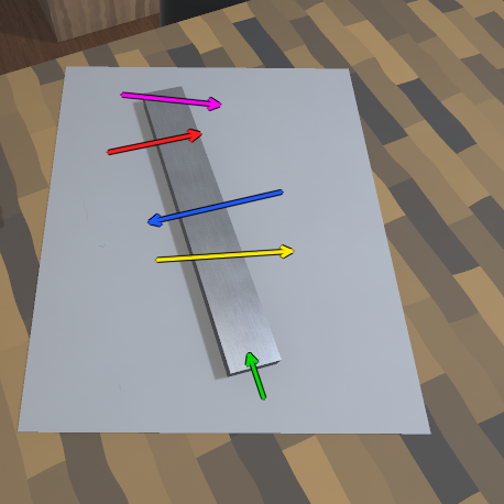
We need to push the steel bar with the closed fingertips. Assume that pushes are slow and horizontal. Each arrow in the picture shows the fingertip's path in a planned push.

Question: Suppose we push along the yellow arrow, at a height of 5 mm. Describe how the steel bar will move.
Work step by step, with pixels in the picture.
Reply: The push goes from [157, 259] to [291, 251].
In the picture, it goes mostly right.
The center of mass is at [201, 213].
The push's line passes below the center of mass.
Pushing right, below the center of mass, turns it counterclockwise.
Answer: It slides, and turns counterclockwise by about 35° (seen from above).
